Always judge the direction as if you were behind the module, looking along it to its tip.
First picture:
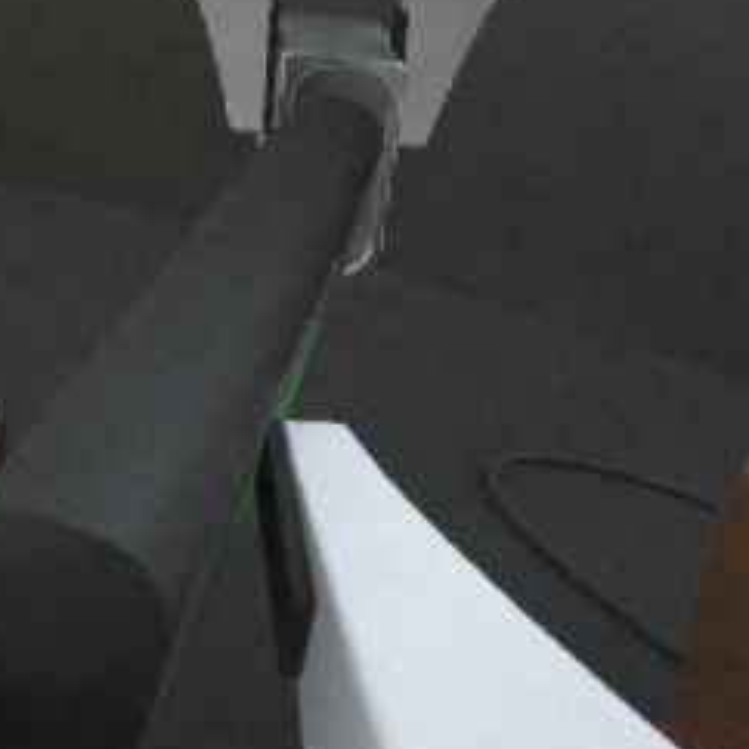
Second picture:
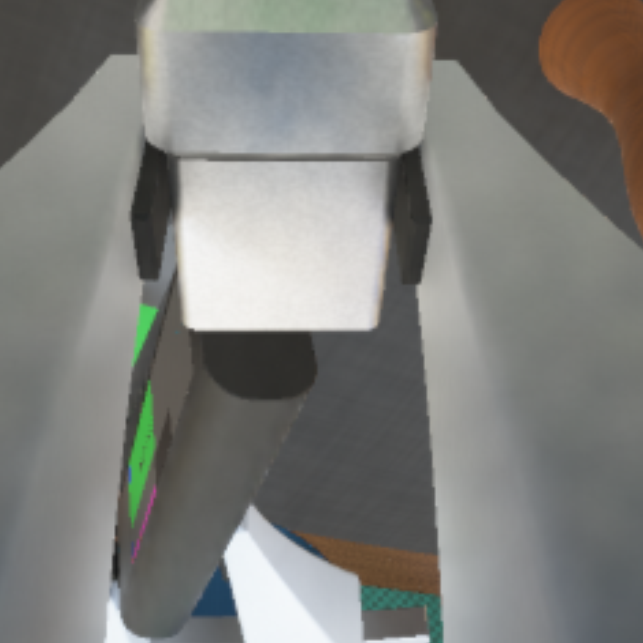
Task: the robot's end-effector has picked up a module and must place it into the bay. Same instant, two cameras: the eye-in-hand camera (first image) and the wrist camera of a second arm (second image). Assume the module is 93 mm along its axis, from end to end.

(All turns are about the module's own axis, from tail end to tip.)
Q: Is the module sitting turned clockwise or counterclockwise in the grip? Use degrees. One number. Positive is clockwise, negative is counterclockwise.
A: 8
